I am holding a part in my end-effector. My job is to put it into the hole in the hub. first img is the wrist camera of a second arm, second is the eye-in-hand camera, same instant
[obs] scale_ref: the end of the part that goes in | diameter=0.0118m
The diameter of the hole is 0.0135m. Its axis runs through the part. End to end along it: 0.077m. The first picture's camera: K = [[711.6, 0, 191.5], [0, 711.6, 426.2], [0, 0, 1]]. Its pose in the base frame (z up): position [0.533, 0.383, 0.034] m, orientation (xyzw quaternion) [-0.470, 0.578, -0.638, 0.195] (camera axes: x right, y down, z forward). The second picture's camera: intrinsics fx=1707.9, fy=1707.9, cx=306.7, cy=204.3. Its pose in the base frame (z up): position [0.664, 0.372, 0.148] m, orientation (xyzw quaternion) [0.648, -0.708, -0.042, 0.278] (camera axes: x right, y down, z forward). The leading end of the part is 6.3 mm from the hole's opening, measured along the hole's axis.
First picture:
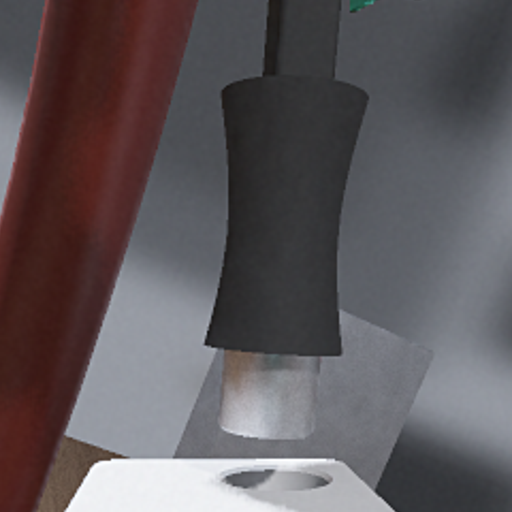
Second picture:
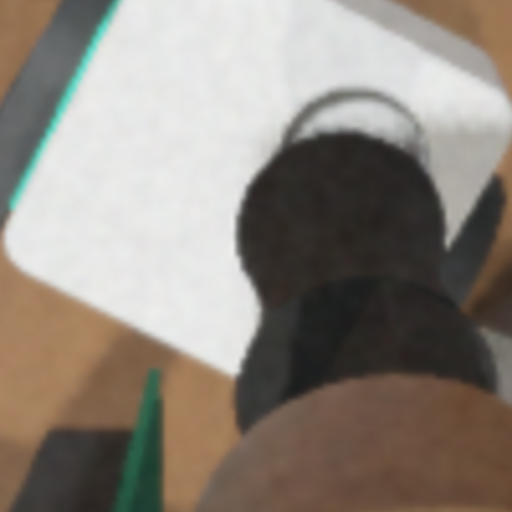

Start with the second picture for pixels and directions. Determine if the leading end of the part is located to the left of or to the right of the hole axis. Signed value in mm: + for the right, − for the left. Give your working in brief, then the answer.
Tip at (334, 189), hole at (354, 164)
Gap along the axis ≈ 6.3 mm
Pushed straight in, it lands at (333, 169)
Its miss has a component of 20.7 px to the left
Scale that way ≈ 11.41 px/mm
Offset = 20.7 / 11.41 = 1.8 mm
Answer: -1.8
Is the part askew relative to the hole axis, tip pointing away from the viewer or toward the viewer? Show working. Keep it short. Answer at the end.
If it were straight, the part would be seen about 17° from end-on
It's seen about 20° from end-on
Its tail end leans 20 - 17 = 3° away from the viewer, so its tip points toward the viewer
Answer: toward
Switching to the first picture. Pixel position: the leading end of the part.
(265, 430)
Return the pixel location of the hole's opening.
(274, 477)
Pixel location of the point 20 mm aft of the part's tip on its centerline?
(279, 265)
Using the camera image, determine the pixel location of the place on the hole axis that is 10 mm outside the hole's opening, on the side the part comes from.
(276, 399)
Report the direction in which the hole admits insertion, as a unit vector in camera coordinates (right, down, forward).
[0.00, 0.99, 0.16]
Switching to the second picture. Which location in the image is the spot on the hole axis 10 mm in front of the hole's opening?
(356, 198)
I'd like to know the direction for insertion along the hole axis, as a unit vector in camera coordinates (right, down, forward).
[0.01, -0.30, 0.95]
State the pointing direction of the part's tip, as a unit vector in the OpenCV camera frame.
[-0.04, -0.35, 0.94]
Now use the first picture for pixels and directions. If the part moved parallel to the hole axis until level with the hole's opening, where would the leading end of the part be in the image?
(264, 479)
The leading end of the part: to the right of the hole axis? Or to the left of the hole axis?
left
